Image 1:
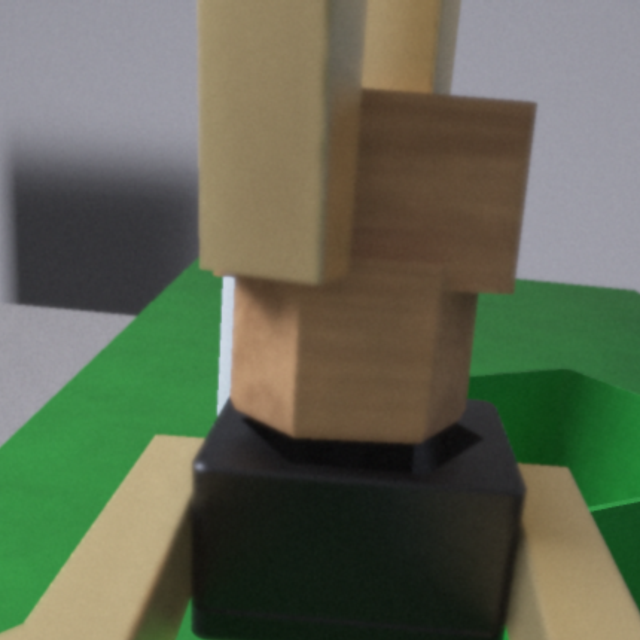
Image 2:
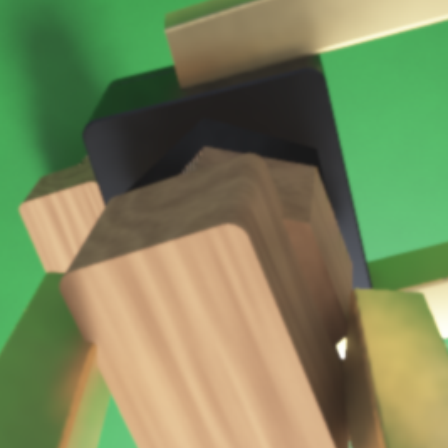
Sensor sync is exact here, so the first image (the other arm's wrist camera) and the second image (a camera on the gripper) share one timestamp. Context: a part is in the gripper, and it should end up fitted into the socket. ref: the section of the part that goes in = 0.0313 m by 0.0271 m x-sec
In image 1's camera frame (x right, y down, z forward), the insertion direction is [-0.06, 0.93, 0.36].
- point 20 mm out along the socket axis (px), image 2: (229, 283)
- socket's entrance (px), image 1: (361, 428)
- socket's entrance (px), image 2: (233, 223)
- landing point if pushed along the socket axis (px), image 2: (245, 233)
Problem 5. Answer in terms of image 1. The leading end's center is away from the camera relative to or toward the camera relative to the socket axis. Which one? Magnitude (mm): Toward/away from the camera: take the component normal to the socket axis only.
toward, 1.4 mm
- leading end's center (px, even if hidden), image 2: (245, 239)
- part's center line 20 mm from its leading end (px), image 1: (359, 260)
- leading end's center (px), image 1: (348, 414)
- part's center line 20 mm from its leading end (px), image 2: (229, 305)
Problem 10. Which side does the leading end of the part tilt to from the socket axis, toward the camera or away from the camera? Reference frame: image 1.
toward
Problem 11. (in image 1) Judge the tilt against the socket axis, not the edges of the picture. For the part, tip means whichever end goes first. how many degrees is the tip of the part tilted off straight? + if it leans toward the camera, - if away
+5°
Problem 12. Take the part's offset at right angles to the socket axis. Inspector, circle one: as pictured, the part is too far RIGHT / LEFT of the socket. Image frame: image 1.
Left
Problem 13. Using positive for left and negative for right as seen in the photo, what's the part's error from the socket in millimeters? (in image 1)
+2.0 mm
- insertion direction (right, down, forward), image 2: [0.04, -0.39, 0.92]
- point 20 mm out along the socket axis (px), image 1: (373, 280)
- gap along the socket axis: 2.4 mm
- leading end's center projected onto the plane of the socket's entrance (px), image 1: (346, 431)
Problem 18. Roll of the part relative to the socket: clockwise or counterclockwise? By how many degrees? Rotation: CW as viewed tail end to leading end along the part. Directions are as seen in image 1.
counterclockwise, 7 deg
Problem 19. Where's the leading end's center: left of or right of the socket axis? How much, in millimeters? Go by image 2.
right, 1.9 mm
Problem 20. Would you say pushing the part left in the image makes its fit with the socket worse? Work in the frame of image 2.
No
